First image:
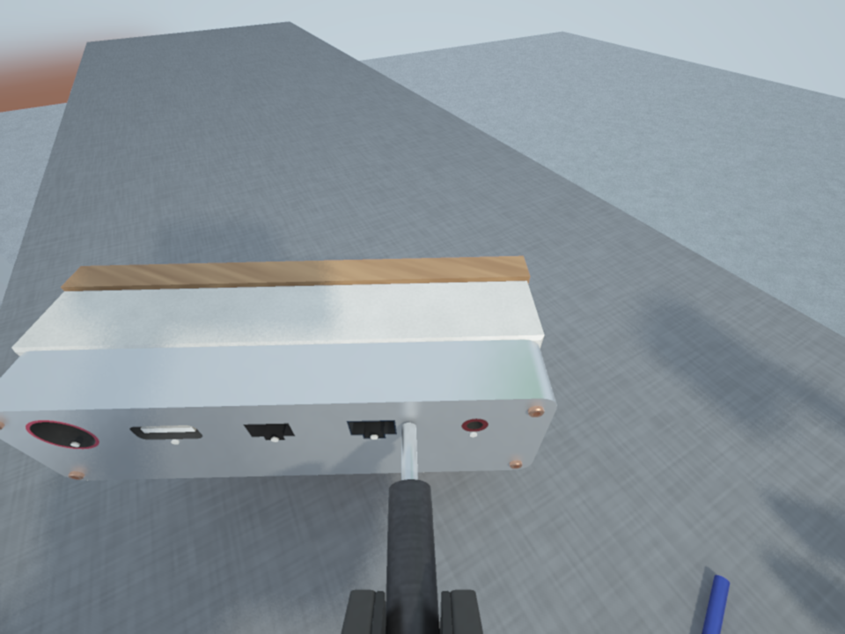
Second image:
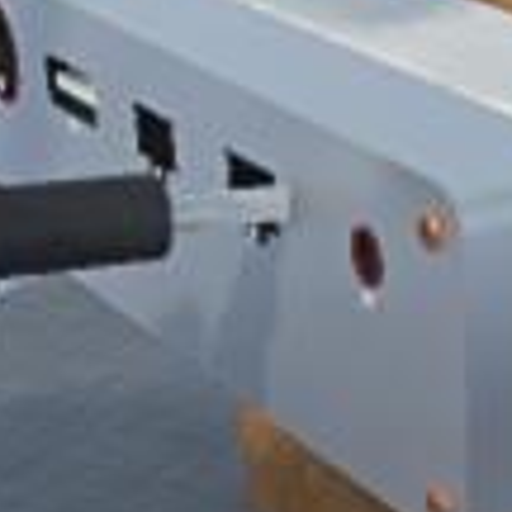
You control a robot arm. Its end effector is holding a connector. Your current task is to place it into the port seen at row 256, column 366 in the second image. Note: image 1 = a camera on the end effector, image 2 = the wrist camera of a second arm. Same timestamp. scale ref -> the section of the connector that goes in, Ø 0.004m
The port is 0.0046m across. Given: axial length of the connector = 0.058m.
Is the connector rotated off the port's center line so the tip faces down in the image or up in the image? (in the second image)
Down

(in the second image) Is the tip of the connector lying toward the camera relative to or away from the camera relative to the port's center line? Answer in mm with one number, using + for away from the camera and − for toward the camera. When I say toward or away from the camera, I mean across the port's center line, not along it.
16.4

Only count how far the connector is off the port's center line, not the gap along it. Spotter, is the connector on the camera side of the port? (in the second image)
No

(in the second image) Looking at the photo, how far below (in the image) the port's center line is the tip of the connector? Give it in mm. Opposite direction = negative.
-8.1

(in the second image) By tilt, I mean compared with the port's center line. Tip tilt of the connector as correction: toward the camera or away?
As correction, the tip should be tilted 4° toward the camera.

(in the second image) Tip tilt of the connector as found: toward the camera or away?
As found, the tip is tilted 4° away from the camera.
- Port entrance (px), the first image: (474, 425)
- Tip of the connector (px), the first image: (408, 425)
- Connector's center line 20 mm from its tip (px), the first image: (410, 498)
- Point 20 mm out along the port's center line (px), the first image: (484, 501)
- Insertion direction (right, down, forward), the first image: [-0.02, -0.72, 0.70]
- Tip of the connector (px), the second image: (287, 202)
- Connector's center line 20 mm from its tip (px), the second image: (138, 218)
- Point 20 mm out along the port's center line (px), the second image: (211, 294)
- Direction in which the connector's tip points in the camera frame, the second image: [0.83, -0.22, 0.51]
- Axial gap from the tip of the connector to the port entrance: 0.3 mm
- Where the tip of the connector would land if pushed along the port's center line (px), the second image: (290, 201)
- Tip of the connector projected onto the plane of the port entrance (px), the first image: (408, 424)

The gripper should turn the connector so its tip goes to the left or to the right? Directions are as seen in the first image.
So the tip goes to the right.
